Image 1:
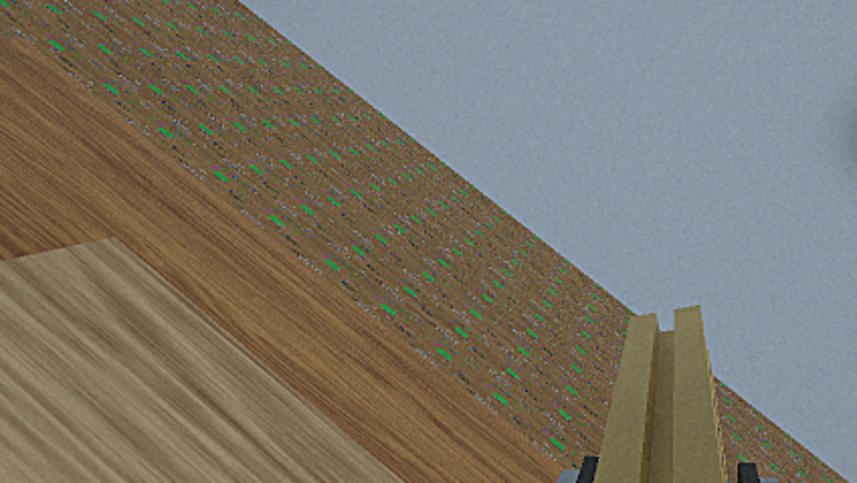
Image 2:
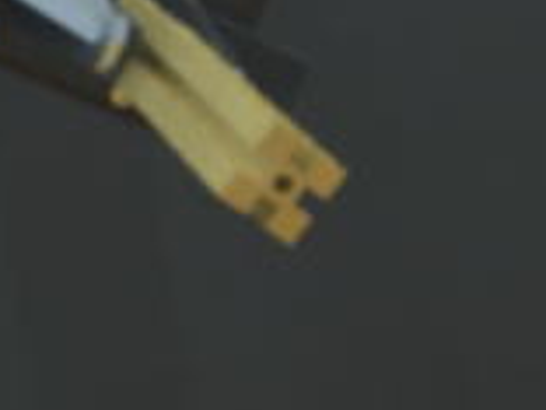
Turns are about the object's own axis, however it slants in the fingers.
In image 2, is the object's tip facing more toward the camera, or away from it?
toward
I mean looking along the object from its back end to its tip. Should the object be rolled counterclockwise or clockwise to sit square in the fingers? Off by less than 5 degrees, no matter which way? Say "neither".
clockwise
